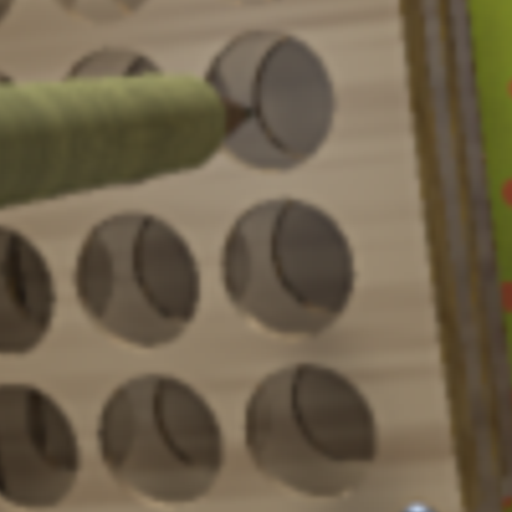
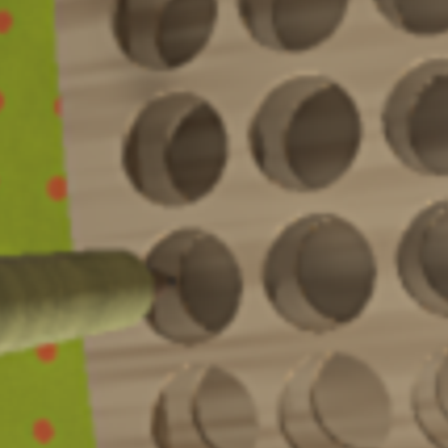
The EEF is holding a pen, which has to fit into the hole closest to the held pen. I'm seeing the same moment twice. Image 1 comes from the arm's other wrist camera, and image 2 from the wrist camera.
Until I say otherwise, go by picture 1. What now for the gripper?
It's lined up and straight, so slide it straight in.
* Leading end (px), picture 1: [250, 113]
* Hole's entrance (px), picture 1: [267, 101]
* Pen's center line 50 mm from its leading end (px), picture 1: [67, 137]
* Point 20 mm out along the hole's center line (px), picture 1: [207, 110]
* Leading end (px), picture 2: [172, 280]
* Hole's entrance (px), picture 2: [187, 286]
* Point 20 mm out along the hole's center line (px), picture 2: [138, 292]
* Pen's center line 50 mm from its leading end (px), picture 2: [23, 301]
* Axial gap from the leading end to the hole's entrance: 6 mm
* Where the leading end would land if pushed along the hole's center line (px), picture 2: [187, 279]
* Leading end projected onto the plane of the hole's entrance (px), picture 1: [267, 110]
